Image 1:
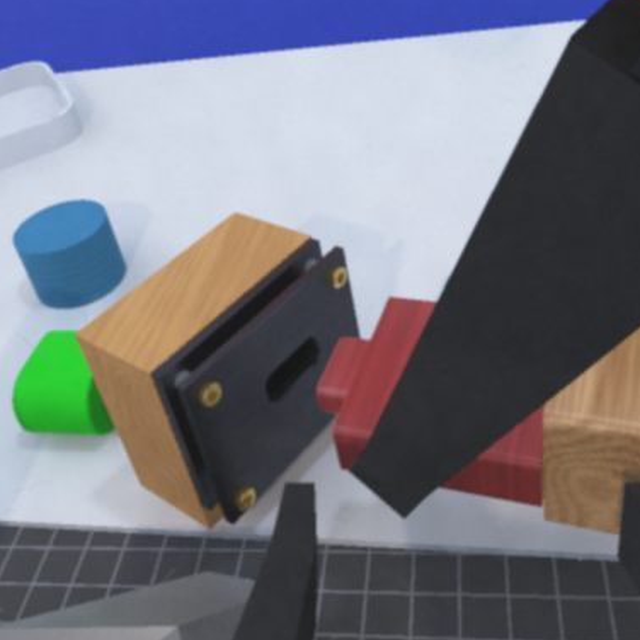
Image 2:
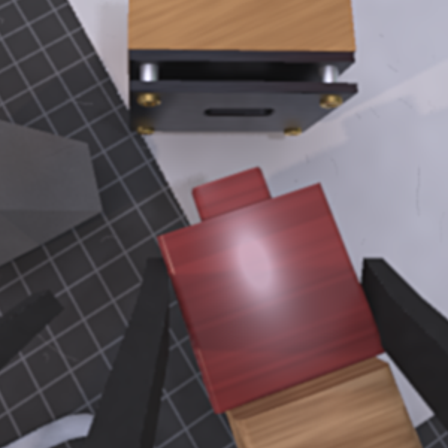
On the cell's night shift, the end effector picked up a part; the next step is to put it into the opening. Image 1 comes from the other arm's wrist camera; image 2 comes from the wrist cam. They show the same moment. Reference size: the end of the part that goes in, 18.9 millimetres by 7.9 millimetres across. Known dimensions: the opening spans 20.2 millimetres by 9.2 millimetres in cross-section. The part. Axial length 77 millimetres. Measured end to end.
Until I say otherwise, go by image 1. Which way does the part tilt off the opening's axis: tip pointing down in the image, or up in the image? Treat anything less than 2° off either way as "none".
Down
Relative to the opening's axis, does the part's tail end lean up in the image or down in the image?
Up
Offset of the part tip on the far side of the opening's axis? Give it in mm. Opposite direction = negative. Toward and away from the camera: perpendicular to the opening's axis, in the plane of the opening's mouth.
-17
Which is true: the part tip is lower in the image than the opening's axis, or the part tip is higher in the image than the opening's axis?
Higher
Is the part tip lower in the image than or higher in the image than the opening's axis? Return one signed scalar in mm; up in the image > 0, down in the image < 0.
3
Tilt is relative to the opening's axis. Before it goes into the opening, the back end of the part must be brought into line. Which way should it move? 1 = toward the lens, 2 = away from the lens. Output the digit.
1
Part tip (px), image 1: (331, 372)
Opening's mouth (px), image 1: (293, 369)
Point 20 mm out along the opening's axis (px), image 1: (354, 396)
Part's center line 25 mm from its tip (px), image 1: (437, 388)
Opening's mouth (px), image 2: (239, 112)
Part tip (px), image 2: (224, 178)
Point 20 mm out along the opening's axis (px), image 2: (242, 180)
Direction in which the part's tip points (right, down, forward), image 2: [-0.31, -0.92, 0.22]
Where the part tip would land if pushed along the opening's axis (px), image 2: (222, 98)
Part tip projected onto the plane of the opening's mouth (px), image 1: (263, 343)
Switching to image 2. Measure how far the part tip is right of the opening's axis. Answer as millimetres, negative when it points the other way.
-5
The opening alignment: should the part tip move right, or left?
Right
